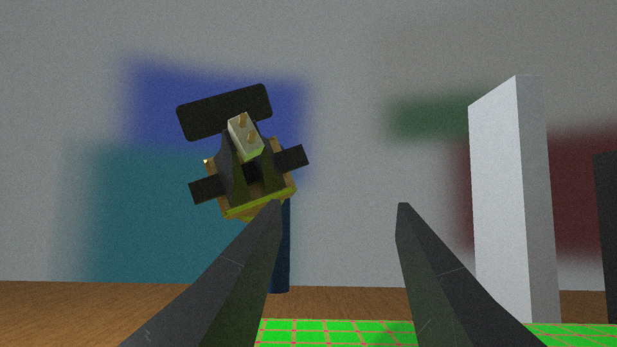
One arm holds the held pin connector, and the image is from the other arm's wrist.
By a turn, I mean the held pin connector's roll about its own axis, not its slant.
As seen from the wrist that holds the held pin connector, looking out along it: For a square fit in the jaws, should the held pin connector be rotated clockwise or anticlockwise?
Anticlockwise
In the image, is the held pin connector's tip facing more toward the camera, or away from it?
Toward
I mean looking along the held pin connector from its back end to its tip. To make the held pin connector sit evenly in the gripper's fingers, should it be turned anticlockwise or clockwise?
Anticlockwise
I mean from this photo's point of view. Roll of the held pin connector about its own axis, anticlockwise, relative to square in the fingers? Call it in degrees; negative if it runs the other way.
8
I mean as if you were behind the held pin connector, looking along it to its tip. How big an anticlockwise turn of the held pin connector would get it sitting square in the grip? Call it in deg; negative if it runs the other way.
8
